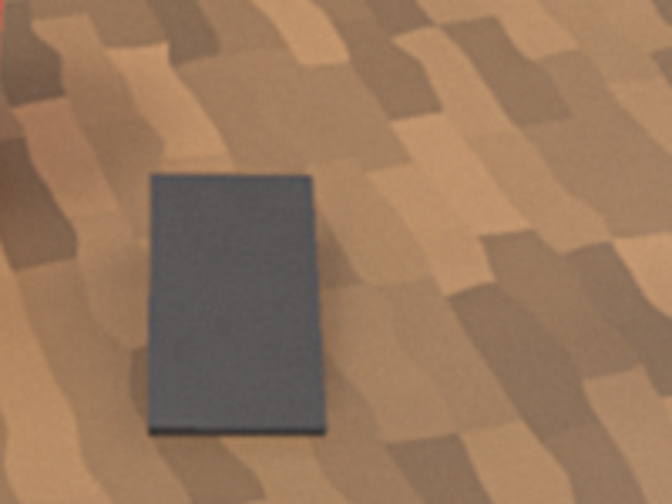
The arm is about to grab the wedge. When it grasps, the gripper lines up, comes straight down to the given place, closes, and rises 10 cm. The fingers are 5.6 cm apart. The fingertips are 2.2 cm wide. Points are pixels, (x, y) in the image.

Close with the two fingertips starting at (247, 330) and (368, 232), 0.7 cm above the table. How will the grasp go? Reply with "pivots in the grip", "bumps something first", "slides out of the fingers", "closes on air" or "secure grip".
bumps something first
